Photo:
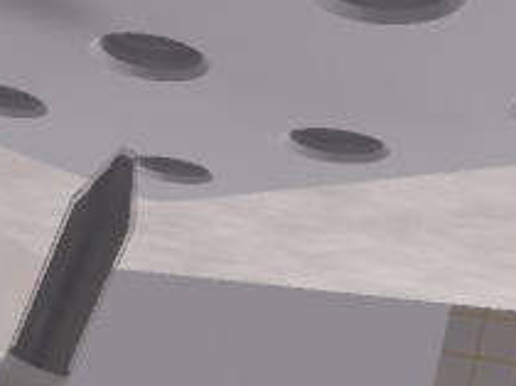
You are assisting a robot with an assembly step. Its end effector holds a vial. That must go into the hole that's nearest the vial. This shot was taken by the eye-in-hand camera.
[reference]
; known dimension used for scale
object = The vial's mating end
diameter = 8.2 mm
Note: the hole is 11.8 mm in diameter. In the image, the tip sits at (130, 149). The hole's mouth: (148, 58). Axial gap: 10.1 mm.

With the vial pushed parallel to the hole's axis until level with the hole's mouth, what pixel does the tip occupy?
(149, 61)
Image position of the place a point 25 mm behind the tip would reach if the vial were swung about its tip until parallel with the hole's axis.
(84, 364)
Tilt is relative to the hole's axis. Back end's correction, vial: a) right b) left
a
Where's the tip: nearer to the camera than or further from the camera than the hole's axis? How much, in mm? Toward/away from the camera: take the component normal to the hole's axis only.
further, 1.1 mm
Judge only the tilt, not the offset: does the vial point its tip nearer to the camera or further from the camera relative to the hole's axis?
nearer
